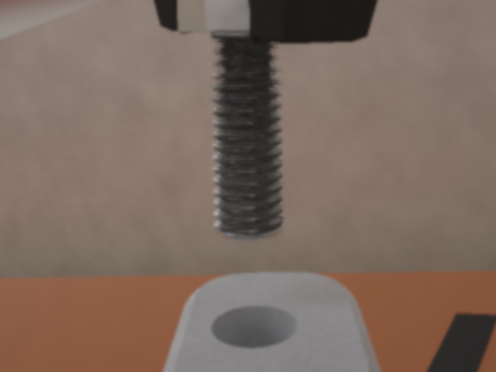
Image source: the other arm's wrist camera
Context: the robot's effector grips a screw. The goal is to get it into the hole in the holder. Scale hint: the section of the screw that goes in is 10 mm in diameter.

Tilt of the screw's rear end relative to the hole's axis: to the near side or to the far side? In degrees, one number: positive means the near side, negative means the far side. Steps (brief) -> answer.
If it were straight, the screw would be seen about 72° from end-on
It's seen about 72° from end-on
Its rear end leans 72 - 72 = 0°
So: 0

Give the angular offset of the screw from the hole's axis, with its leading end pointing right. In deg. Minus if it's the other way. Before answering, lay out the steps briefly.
Leading end at (249, 229)
30 mm back along its center line: (245, 12)
If it were straight, that would be at (245, 12)
The difference has a component of 0.0 px right
At about 7.54 px/mm, that's 0.0 / 7.54 = 0.0 mm
Its rear end leans asin(0.0 / 30) = 0° that way
So: 0

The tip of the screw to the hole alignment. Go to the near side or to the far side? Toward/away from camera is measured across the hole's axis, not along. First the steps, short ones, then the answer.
Leading end at (249, 229), hole at (254, 325)
Gap along the axis ≈ 9.3 mm
Pushed straight in, it lands at (250, 293)
Its miss has a component of 32.3 px to the far side
Scale that way ≈ 3.42 px/mm
Offset = 32.3 / 3.42 = 9.4 mm
So: near side
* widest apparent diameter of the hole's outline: 86 px
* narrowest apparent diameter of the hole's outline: 42 px
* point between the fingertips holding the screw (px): (253, 36)
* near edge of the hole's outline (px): (255, 348)
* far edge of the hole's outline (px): (254, 305)
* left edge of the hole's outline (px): (211, 327)
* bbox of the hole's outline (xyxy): [211, 305, 297, 348]
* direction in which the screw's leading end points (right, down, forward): [0.01, 0.99, 0.14]
